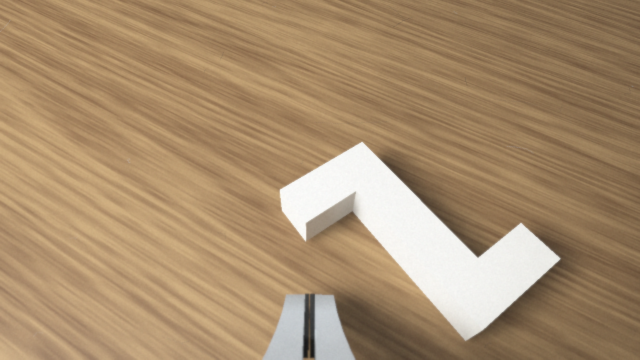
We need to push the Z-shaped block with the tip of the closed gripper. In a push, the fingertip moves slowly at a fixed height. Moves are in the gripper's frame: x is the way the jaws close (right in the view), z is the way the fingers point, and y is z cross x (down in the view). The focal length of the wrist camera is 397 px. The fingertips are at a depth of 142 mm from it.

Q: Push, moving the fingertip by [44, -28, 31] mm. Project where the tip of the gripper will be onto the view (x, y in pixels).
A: [416, 201]

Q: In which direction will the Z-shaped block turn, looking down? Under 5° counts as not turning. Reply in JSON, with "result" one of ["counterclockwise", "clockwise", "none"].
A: {"result": "clockwise"}
